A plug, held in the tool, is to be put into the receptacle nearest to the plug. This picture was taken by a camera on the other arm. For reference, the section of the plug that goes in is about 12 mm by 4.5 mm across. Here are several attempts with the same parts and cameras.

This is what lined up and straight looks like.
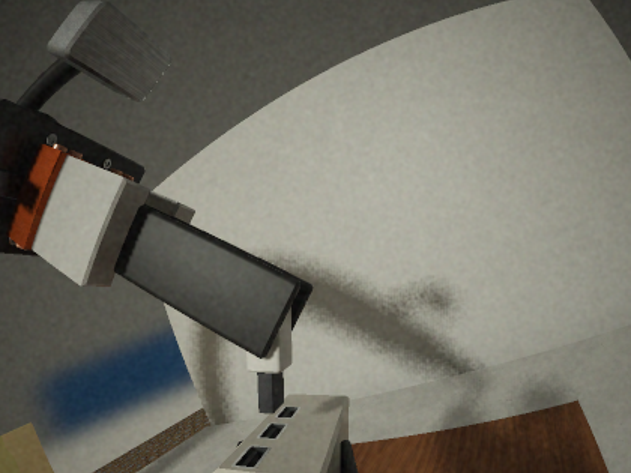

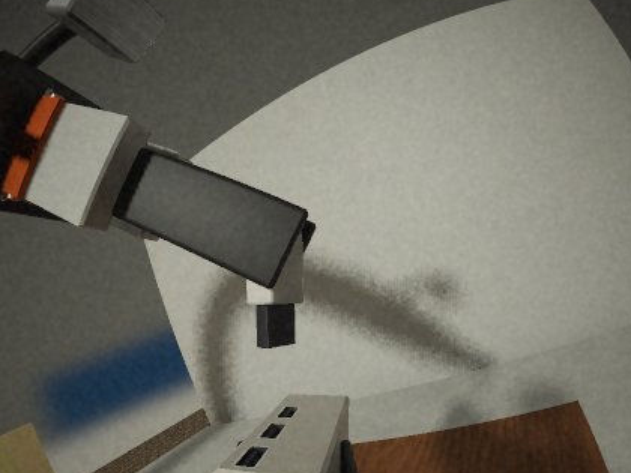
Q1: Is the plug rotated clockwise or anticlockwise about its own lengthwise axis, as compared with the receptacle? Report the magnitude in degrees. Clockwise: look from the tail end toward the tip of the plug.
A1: clockwise, 25.9°
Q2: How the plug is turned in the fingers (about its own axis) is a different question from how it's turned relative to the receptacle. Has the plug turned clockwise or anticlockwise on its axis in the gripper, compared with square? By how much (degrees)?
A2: clockwise, 29.7°
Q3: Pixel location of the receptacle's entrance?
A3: (273, 430)
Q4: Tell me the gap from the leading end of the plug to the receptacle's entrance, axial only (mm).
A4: 26.0 mm
